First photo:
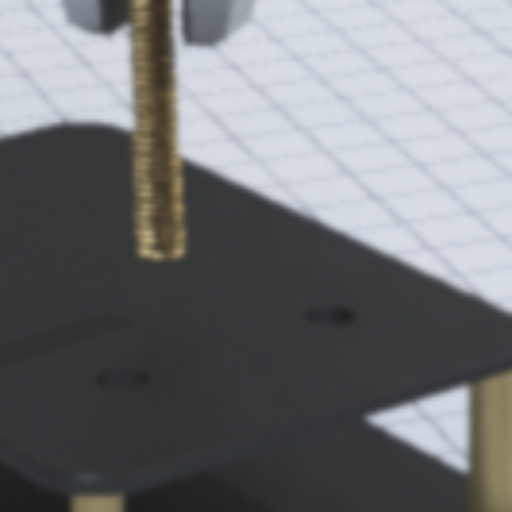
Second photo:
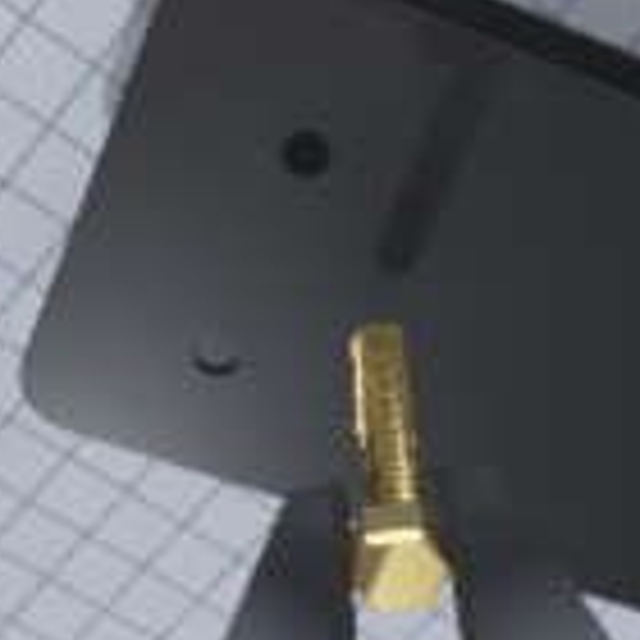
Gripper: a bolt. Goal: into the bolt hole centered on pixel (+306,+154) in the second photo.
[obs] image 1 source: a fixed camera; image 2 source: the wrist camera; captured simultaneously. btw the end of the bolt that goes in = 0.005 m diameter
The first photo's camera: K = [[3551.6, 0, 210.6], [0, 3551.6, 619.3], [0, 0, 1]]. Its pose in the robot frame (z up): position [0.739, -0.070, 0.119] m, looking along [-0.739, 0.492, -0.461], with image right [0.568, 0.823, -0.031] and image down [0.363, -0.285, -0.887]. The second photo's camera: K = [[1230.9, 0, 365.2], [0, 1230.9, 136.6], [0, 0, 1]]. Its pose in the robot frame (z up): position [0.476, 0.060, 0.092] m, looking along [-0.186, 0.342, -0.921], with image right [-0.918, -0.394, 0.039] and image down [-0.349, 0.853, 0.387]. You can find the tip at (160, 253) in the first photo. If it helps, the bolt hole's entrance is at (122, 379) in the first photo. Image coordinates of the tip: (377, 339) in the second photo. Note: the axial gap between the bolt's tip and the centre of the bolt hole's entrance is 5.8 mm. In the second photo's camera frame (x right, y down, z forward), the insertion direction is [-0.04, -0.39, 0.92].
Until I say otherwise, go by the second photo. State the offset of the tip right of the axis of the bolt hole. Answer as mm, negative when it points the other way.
6.5
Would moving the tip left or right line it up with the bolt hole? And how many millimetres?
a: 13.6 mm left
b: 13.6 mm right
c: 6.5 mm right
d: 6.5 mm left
d
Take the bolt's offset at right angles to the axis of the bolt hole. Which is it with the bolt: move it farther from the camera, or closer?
Move it closer to the camera, 19.0 mm.
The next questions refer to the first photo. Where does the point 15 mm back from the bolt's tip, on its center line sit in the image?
(155, 118)
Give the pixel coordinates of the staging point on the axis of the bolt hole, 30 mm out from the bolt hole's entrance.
(108, 97)
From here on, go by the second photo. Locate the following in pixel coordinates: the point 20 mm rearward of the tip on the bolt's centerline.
(388, 458)
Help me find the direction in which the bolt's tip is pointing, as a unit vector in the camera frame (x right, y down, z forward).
[-0.04, -0.39, 0.92]
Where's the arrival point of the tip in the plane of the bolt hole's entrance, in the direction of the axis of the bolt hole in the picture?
(375, 310)
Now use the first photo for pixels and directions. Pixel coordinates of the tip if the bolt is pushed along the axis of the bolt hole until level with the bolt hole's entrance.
(163, 303)
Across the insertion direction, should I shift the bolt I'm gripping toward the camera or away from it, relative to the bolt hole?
I should shift it toward the camera.
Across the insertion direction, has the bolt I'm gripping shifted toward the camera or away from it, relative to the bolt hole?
It has shifted away from the camera.
